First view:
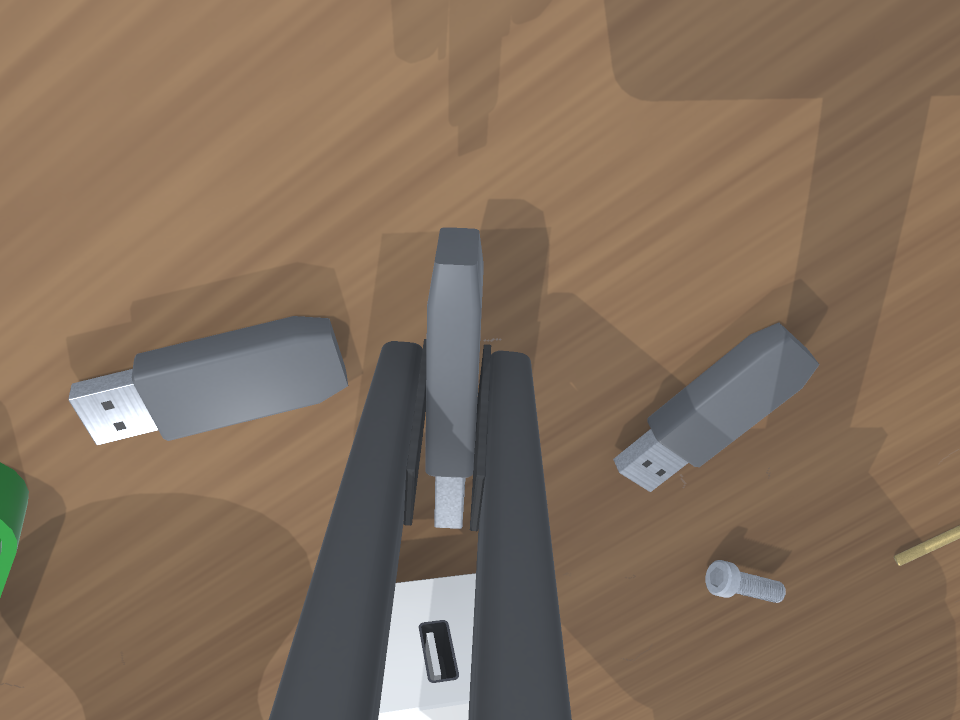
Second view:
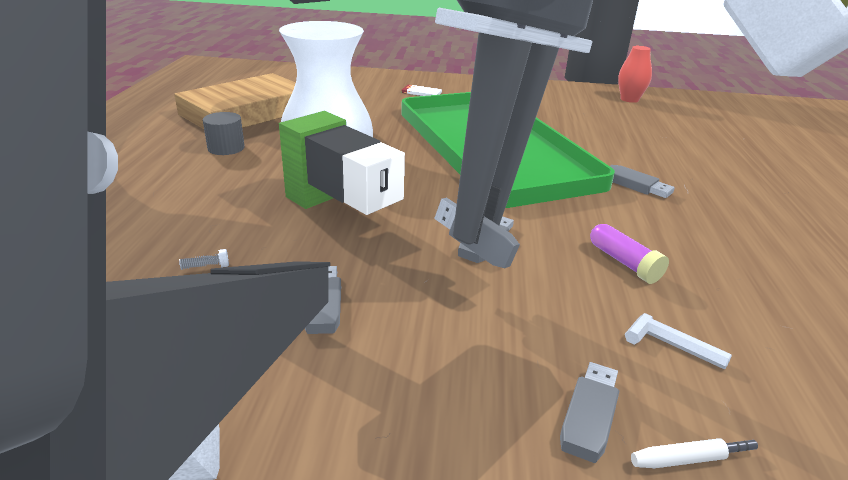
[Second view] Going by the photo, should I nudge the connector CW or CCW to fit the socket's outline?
Nudge it 14° CCW.

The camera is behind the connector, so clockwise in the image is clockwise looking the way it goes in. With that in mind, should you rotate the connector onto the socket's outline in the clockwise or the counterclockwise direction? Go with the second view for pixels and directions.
Rotate it in the counterclockwise direction.

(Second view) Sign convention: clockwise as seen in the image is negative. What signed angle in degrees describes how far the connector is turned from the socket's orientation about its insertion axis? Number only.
-14

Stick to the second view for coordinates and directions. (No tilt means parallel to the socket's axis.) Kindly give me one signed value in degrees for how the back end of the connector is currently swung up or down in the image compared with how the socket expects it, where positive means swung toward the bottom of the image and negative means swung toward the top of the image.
+7°

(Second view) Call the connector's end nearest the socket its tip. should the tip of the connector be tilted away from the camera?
yes
